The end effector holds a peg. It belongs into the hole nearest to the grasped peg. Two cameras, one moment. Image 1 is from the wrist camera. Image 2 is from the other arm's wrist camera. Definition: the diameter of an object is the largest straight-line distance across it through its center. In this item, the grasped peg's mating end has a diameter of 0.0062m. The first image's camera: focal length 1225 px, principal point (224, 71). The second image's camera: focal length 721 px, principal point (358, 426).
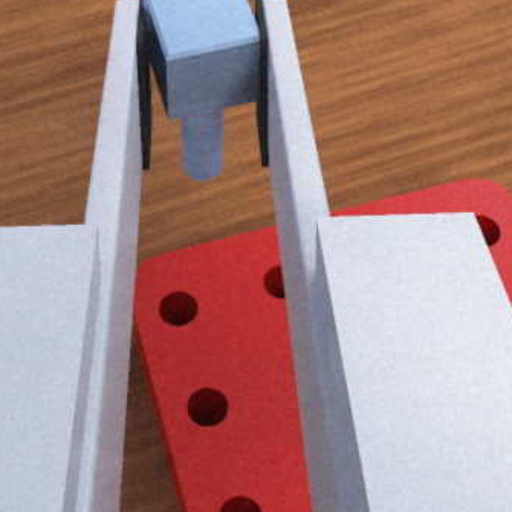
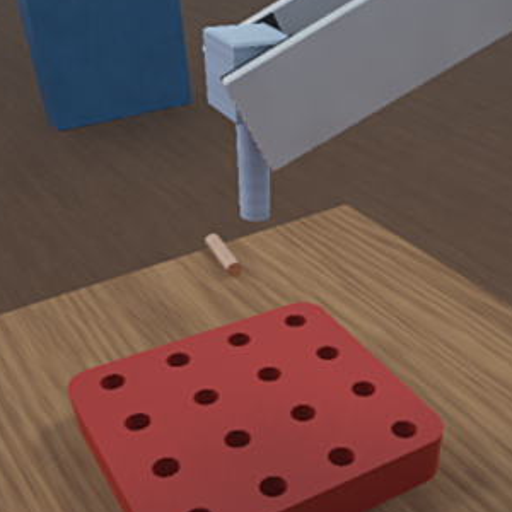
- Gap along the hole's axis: 84.4 mm

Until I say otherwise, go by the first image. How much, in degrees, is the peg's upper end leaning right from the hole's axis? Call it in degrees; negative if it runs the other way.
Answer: 1
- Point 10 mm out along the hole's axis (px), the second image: (271, 462)
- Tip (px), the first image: (202, 163)
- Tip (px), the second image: (255, 214)
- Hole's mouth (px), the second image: (273, 486)
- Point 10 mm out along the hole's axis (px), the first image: (206, 384)
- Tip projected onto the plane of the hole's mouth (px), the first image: (210, 410)

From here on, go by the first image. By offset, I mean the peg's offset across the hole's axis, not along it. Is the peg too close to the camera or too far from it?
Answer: Too close

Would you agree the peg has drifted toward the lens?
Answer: Yes
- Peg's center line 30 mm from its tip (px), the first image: (201, 35)
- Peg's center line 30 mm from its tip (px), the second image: (250, 61)

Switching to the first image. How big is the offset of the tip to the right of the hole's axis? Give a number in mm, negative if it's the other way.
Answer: 0.5
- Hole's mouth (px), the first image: (207, 407)

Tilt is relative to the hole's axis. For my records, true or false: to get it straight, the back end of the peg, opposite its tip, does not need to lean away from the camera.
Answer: False

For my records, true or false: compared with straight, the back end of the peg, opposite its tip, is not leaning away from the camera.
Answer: True
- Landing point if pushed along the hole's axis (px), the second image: (275, 484)
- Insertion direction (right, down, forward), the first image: [0.01, 0.65, 0.76]
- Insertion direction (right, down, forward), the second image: [-0.03, 0.73, 0.68]
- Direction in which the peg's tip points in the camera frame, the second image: [-0.06, 0.75, 0.66]
